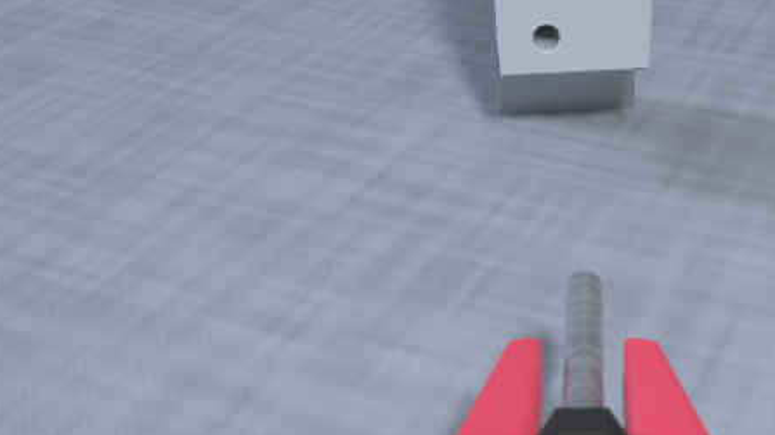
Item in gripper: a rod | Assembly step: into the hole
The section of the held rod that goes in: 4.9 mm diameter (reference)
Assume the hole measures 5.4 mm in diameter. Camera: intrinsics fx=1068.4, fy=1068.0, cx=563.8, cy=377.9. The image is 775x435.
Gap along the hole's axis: 85 mm
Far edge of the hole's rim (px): (548, 51)

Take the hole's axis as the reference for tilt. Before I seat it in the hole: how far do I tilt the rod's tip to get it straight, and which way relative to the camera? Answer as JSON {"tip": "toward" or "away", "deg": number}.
{"tip": "toward", "deg": 9.7}

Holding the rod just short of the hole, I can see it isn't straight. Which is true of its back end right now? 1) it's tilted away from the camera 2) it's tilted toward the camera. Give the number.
2
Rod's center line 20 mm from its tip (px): (583, 359)
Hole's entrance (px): (546, 38)
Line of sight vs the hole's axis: 23.4 degrees
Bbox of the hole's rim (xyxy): [533, 25, 559, 51]

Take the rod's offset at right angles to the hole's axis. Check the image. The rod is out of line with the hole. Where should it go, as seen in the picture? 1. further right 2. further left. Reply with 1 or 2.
1

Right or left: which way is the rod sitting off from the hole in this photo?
left
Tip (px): (584, 286)
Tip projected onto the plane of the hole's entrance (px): (539, 39)
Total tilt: 10.8 degrees
